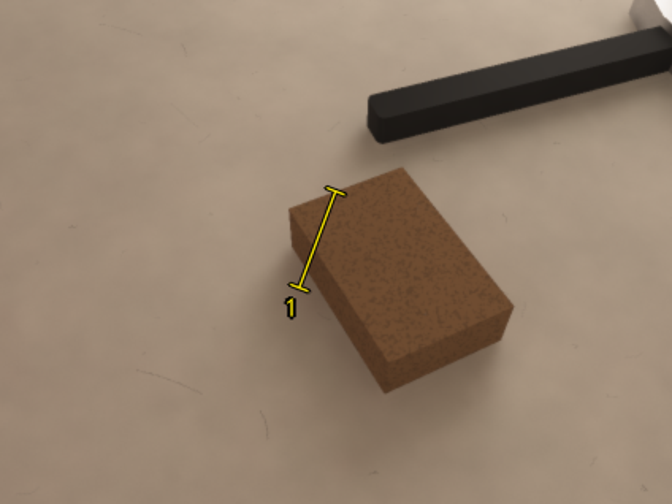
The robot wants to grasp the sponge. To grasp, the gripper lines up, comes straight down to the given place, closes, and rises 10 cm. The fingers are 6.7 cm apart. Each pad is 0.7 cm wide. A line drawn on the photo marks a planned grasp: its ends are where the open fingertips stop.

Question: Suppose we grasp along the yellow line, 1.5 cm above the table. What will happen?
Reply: It slips out as the fingers close.
